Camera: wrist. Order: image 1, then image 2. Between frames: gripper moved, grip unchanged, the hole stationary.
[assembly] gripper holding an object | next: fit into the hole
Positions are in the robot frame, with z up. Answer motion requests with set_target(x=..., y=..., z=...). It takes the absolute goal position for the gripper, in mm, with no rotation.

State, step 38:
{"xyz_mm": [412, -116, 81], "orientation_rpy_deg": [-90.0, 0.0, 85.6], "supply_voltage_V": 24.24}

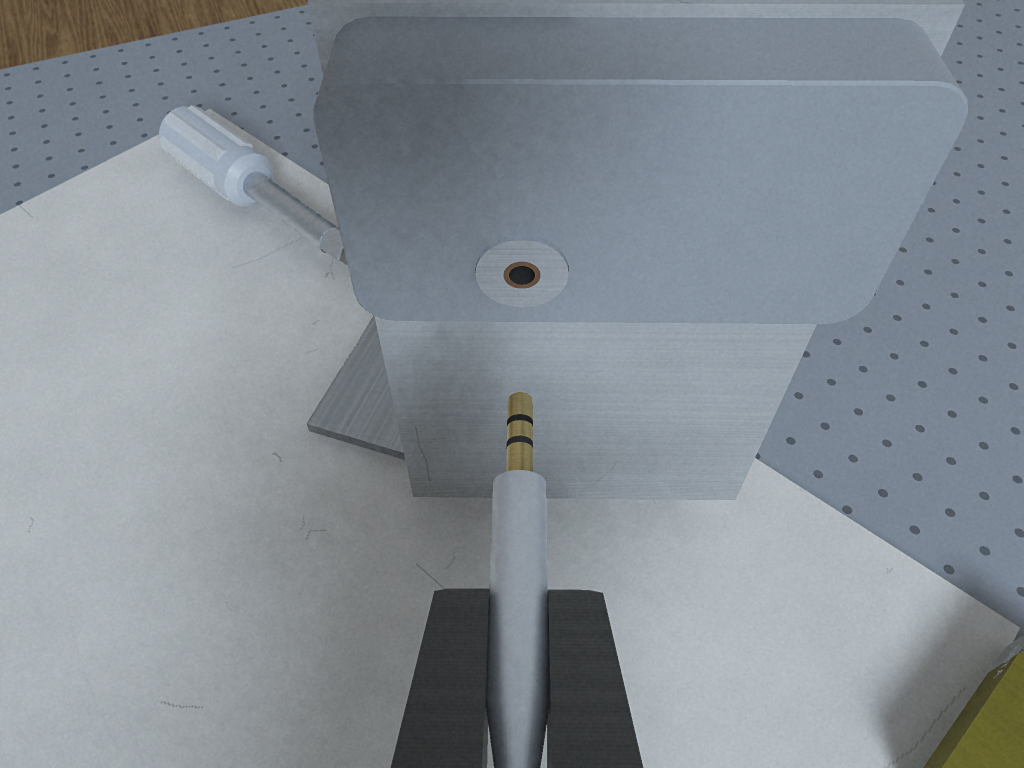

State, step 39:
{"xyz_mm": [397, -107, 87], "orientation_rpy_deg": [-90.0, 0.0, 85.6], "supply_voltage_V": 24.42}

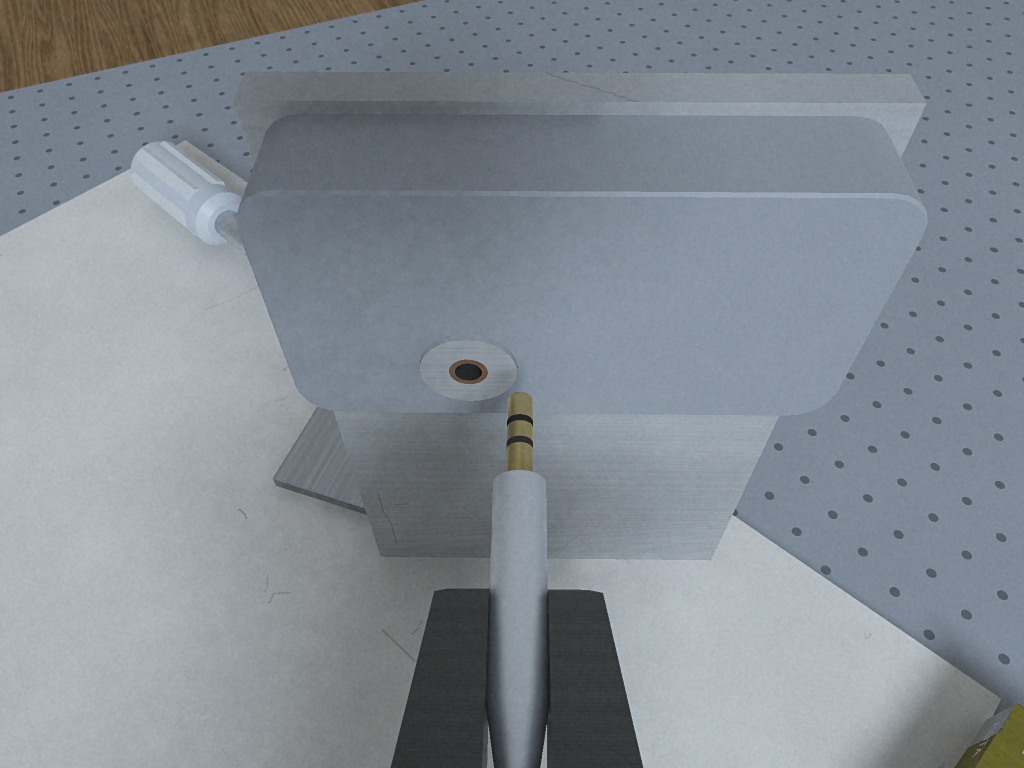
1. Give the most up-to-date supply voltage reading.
24.42 V
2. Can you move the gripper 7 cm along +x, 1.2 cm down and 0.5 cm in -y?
set_target(x=467, y=-112, z=75)
